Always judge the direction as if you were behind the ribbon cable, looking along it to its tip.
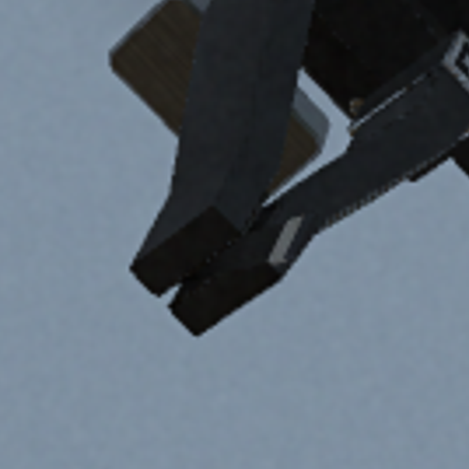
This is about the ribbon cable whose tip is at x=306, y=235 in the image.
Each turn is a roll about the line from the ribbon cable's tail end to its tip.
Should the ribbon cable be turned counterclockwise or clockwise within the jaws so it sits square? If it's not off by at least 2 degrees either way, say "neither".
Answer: Counterclockwise
